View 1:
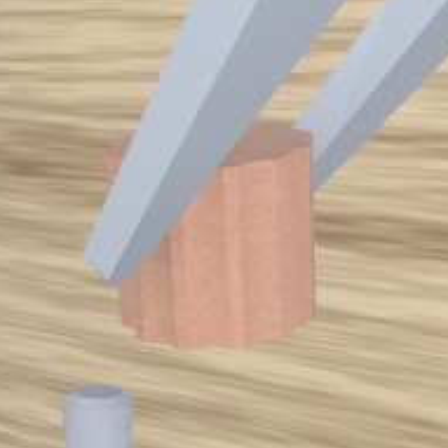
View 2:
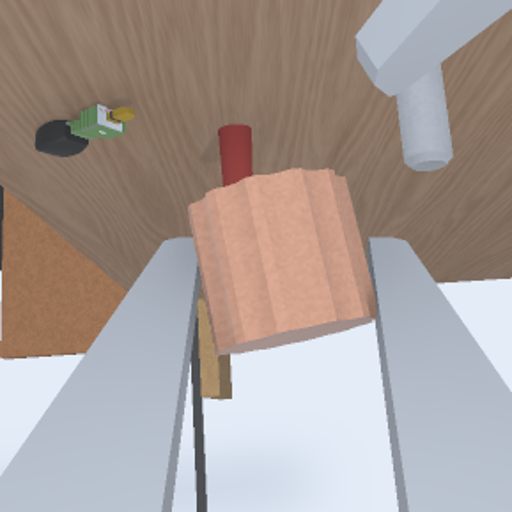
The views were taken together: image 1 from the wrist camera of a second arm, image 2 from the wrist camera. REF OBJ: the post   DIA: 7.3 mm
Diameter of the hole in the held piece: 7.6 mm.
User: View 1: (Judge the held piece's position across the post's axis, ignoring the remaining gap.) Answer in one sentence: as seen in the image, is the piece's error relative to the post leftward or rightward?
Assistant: Its error is rightward.

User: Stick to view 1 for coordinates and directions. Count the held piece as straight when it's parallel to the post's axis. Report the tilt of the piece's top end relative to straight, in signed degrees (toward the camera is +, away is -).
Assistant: +7°

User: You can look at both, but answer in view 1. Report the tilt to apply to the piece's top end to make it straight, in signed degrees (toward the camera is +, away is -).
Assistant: -7°

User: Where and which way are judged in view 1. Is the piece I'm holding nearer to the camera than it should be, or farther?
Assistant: It's farther than it should be.

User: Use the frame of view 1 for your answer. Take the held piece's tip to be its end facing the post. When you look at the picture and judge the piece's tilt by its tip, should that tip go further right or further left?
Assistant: The tip should go further left.

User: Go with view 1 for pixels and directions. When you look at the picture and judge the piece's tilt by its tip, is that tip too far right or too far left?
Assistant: The tip is too far right.

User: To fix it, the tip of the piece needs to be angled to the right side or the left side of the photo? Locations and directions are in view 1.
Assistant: It needs to be angled to the left side.
